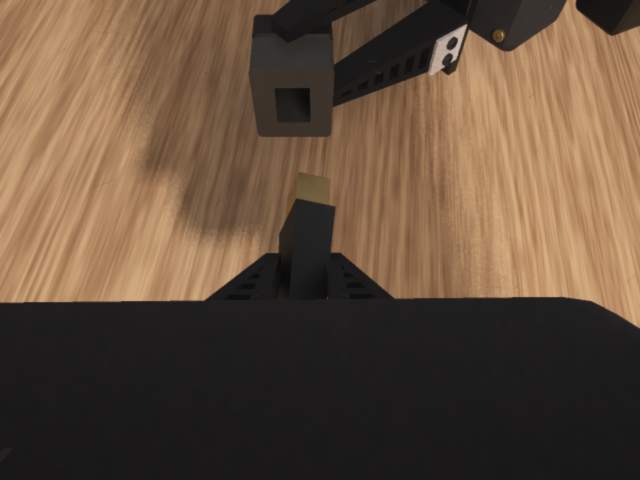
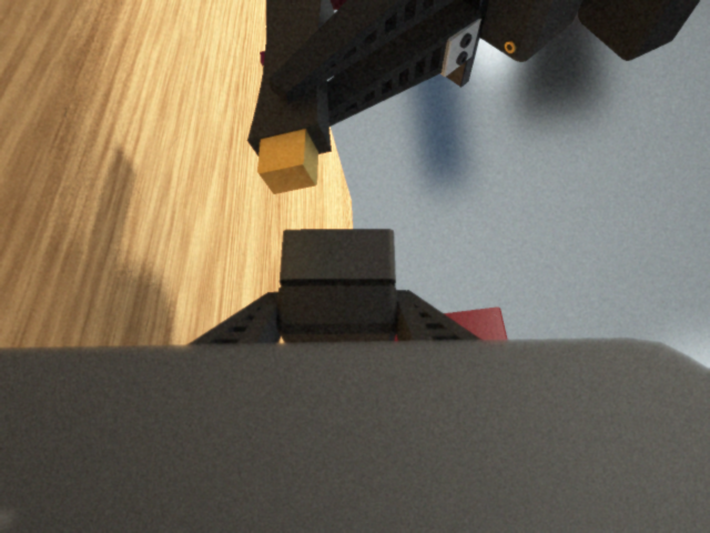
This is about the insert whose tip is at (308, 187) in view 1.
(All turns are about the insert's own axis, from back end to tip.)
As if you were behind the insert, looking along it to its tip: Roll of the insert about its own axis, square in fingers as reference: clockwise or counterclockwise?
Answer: clockwise

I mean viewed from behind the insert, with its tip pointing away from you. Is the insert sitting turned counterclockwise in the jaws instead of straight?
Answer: no
